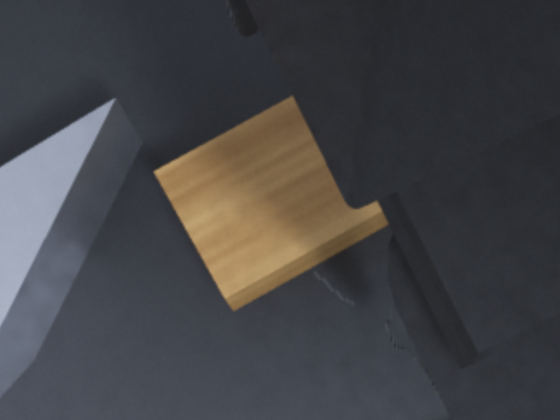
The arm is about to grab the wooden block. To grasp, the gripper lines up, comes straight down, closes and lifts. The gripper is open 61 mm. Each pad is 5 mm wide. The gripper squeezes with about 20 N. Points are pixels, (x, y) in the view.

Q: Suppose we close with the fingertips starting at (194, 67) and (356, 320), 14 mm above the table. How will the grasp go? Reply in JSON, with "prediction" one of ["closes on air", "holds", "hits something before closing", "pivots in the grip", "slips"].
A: {"prediction": "holds"}
